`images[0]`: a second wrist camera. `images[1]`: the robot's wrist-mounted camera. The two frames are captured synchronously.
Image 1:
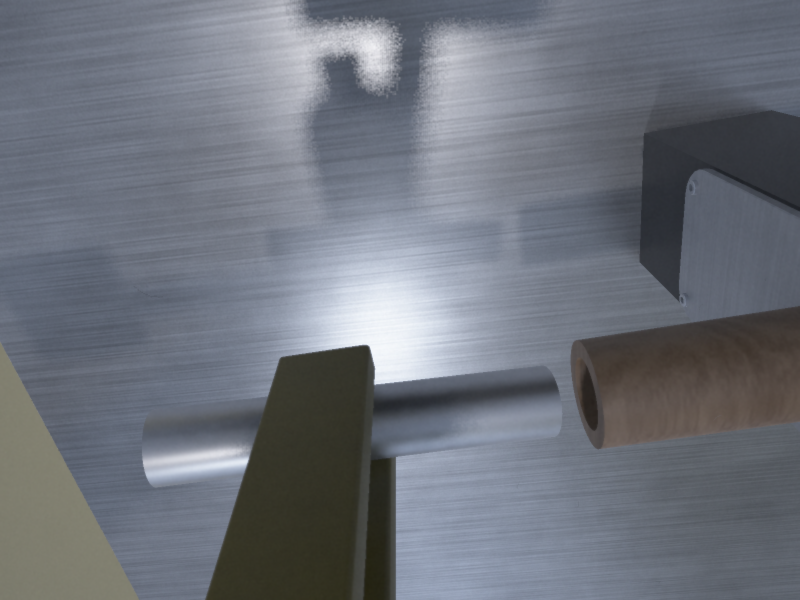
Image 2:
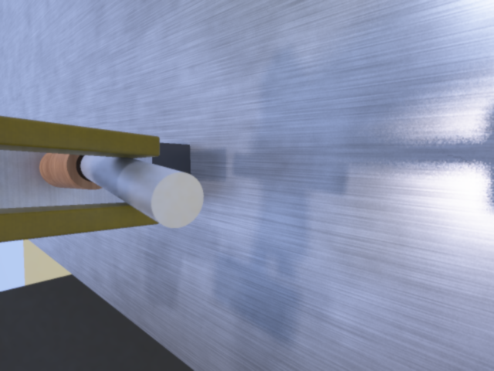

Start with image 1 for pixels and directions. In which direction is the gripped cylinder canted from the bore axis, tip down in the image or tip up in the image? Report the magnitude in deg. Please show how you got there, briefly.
Tip at [547, 400]
50 mm back along its center line: [313, 428]
If it were straight, that would be at [321, 433]
The difference has a component of 5.5 px up in the image
At about 4.76 px/mm, that's 5.5 / 4.76 = 1.2 mm
Its tail end leans asin(1.2 / 50) = 1° that way, so its tip points down in the image
Final answer: down, 1 degree
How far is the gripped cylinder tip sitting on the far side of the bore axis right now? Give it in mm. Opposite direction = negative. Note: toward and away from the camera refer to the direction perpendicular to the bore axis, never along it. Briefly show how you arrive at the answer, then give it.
Image 1: tip at [547, 400], bore at [586, 393]
Image 2: tip at [98, 165], bore at [93, 166]
Let g be the gap along the axis, d the offset away from image 1's camera, and s the offset downward in image 1
s ≈ 0.3 mm
In image 1 it looks 8.1 mm out along the axis: 0.98 g + 0.22 d = 8.1
In image 2 it looks 2.3 mm out along the axis: 0.35 g + 0.76 d - 0.54 s = 2.3
Solving: g = 8.4 mm, d = -0.6 mm
Final answer: -0.6
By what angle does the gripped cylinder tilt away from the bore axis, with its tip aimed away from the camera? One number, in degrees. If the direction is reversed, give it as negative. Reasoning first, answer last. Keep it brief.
If it were straight, the gripped cylinder would be seen about 81° from end-on
It's seen about 70° from end-on
Its tail end leans 81 - 70 = 11° closer to the camera, so its tip points farther from the camera
Final answer: +11
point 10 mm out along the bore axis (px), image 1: [539, 400]
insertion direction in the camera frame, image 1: [0.98, -0.16, -0.08]
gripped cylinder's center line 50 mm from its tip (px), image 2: [137, 182]
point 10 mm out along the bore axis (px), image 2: [101, 165]
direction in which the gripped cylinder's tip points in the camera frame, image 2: [-0.65, -0.16, 0.75]
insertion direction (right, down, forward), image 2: [-0.75, -0.01, 0.67]
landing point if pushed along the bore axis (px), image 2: [91, 166]
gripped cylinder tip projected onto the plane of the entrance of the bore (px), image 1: [587, 395]
